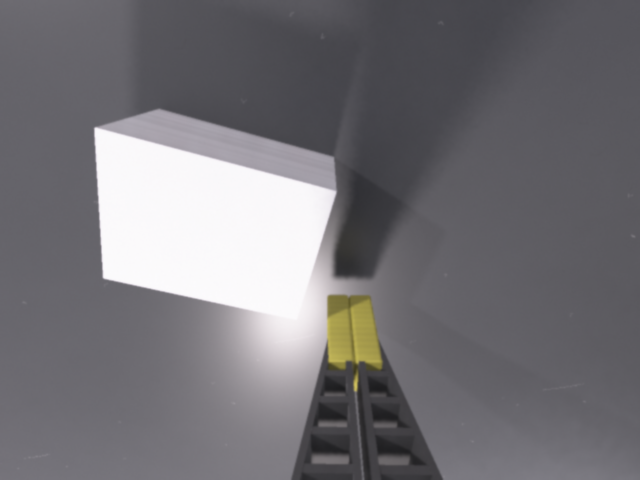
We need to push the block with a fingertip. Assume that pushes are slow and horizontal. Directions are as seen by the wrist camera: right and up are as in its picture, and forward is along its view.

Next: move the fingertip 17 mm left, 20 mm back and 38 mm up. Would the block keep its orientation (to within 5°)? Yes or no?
No

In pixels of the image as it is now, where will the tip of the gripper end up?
[307, 217]

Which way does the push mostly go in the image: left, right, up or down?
up

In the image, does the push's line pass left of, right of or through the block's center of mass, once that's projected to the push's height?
Right of it
